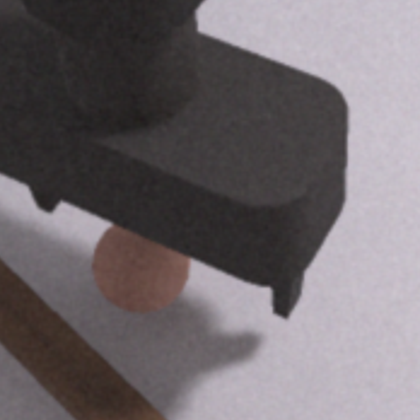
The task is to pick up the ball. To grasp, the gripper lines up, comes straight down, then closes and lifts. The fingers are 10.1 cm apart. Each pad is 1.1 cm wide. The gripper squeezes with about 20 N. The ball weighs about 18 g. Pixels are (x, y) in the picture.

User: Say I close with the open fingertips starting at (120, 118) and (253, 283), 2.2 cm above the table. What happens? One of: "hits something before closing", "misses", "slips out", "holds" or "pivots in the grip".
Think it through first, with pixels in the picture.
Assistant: Way in: clear.
Between the pads: nothing. They close 0.6 cm to the side of it.
Answer: misses
